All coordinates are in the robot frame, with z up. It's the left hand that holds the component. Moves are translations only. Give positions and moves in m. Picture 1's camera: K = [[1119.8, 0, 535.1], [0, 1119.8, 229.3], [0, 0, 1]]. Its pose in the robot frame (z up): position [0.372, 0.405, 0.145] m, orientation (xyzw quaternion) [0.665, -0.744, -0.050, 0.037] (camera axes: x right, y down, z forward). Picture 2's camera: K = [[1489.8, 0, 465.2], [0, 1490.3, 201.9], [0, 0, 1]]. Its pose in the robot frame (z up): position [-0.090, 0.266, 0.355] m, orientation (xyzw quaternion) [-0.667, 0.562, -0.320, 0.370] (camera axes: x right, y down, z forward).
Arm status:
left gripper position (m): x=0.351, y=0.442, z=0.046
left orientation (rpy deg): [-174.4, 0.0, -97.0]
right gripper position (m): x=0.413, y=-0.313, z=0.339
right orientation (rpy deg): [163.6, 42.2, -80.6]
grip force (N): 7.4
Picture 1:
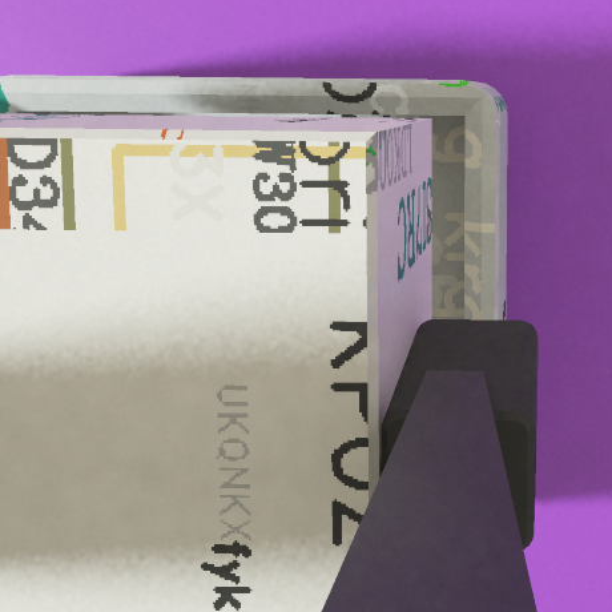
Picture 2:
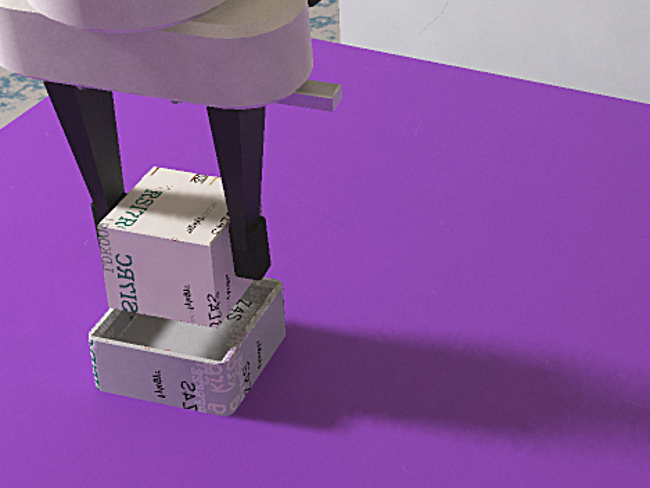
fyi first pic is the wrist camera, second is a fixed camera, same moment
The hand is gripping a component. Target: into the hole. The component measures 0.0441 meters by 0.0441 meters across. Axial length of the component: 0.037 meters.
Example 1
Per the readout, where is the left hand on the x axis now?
0.351 m
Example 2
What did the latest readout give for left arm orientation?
[-174.4, 0.0, -97.0]
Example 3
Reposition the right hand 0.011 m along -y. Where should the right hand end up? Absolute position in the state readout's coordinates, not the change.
x=0.413, y=-0.324, z=0.339
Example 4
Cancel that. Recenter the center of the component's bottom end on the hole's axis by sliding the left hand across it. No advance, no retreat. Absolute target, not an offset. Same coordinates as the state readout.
x=0.349, y=0.442, z=0.046
